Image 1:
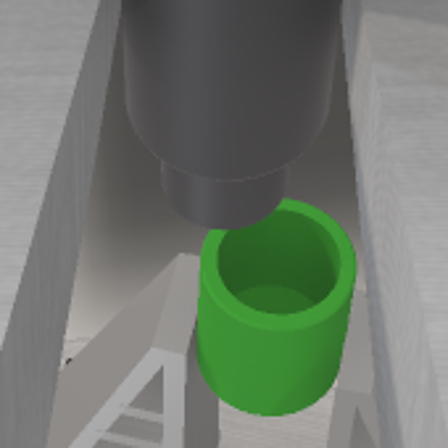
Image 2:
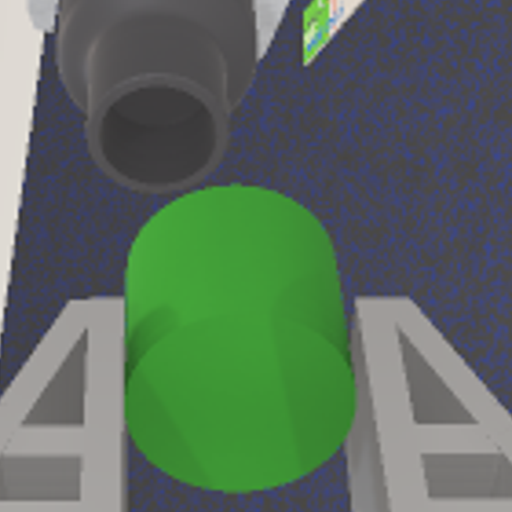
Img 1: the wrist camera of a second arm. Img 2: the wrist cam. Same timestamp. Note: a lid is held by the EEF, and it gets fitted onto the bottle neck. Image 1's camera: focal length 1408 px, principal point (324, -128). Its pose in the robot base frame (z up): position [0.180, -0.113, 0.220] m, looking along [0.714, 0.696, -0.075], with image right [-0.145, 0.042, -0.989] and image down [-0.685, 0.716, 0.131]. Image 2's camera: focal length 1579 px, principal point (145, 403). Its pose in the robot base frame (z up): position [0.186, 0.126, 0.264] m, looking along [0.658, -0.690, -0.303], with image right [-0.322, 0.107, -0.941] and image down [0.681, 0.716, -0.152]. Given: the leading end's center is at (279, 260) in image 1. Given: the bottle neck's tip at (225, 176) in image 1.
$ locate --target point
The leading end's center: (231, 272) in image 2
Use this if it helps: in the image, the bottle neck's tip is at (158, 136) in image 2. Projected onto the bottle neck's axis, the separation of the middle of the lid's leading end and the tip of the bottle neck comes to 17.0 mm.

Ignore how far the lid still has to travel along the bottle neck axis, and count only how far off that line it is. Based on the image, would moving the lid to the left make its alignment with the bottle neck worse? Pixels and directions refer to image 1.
No
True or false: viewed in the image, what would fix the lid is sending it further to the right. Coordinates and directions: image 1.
False
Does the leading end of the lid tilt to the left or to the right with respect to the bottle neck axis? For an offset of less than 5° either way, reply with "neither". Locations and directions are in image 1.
neither
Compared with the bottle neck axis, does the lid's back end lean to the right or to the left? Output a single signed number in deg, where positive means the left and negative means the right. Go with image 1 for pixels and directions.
1
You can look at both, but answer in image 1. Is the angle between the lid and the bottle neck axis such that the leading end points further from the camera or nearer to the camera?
further
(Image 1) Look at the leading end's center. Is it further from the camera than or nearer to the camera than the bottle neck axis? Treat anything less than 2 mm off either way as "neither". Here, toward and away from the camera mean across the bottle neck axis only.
neither
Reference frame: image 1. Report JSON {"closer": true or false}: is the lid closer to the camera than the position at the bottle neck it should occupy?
{"closer": false}
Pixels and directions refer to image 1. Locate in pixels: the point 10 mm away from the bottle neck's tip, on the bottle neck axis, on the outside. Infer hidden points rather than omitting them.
(223, 230)
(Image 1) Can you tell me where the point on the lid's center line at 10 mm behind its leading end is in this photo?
(273, 311)
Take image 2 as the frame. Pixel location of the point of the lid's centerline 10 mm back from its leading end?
(236, 345)
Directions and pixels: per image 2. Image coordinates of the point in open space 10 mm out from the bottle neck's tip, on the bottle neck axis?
(158, 203)
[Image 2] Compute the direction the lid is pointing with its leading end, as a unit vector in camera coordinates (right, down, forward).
[0.00, -0.64, 0.77]
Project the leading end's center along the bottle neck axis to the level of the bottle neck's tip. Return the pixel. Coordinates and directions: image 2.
(224, 155)
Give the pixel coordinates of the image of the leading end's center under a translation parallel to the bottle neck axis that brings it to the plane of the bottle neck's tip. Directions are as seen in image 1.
(287, 171)
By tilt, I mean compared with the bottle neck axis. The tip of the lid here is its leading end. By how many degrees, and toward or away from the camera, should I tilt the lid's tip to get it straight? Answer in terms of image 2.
4 degrees, toward the camera.
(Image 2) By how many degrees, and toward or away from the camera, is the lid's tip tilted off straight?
4 degrees, away from the camera.
